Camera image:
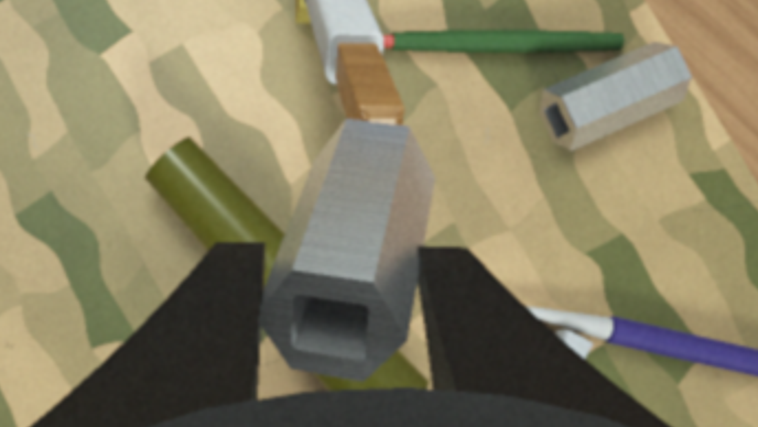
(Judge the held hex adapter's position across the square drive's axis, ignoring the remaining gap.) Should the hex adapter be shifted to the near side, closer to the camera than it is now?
No
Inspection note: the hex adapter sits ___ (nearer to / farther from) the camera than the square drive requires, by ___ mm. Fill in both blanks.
Nearer to, 10.3 mm
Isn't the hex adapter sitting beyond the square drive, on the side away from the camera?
No
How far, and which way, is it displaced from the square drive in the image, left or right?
3.4 mm left
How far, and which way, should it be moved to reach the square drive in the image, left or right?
3.4 mm right
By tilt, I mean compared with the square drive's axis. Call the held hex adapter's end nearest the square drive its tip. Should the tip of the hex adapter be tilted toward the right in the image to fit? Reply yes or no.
no
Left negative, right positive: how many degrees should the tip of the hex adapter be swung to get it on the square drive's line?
-17°
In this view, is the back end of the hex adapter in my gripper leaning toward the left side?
Yes
